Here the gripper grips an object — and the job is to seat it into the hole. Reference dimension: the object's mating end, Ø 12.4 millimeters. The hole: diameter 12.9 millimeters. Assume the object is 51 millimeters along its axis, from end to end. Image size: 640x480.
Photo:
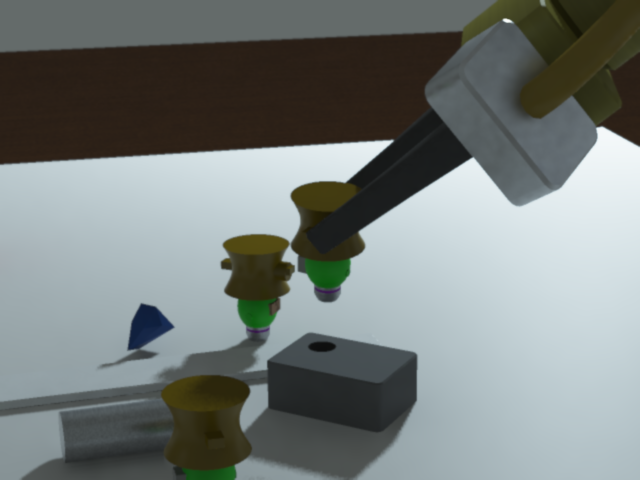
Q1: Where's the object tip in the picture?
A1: (327, 297)

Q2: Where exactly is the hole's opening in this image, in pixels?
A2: (322, 346)

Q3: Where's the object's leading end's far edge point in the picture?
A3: (327, 292)

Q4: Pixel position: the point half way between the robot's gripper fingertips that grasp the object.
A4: (319, 230)

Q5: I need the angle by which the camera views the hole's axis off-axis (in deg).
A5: 68

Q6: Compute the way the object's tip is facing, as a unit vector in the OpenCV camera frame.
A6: [-0.01, 0.90, 0.43]

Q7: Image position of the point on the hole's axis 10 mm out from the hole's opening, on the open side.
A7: (321, 326)

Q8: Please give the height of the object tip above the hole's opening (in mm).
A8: 24

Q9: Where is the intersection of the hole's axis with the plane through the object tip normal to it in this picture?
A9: (321, 298)

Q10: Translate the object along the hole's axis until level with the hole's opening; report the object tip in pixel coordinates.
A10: (327, 345)

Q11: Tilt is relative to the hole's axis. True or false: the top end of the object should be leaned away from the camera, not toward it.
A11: True

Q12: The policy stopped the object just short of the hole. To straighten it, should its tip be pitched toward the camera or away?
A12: Its tip should be pitched toward the camera.

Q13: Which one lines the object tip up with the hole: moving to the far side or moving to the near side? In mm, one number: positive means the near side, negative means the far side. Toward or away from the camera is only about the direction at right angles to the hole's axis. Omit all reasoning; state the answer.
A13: +1
